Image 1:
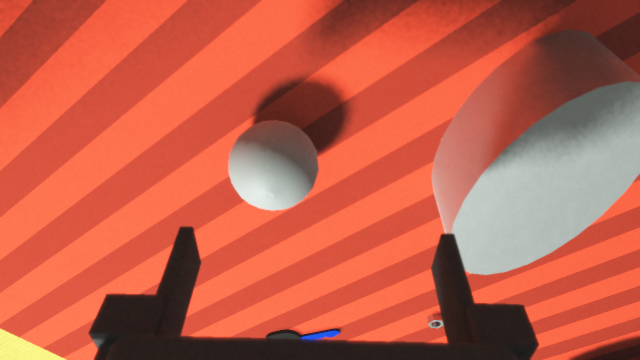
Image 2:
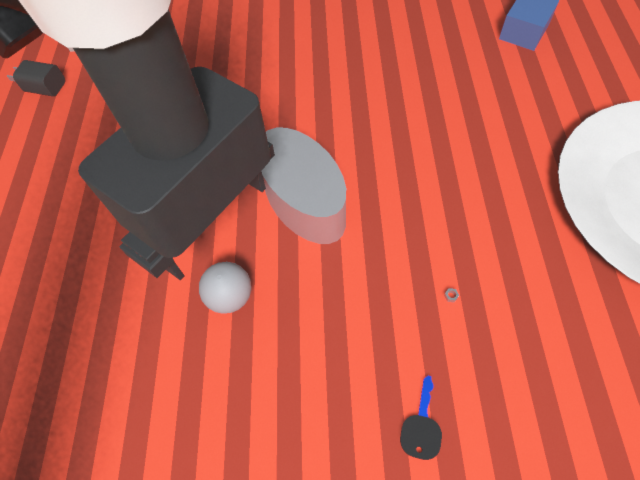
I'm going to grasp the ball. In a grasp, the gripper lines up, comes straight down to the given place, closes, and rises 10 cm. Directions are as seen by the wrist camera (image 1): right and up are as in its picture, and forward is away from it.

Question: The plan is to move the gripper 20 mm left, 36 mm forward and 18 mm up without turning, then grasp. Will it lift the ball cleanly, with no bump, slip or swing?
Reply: No.

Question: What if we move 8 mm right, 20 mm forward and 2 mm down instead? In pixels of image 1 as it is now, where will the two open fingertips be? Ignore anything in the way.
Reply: [234, 240] and [443, 246]

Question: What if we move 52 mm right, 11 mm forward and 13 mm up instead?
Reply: [349, 205] and [570, 211]

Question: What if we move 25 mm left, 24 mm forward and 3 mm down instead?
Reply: [151, 242] and [355, 247]

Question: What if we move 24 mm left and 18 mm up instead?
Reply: [127, 189] and [364, 195]
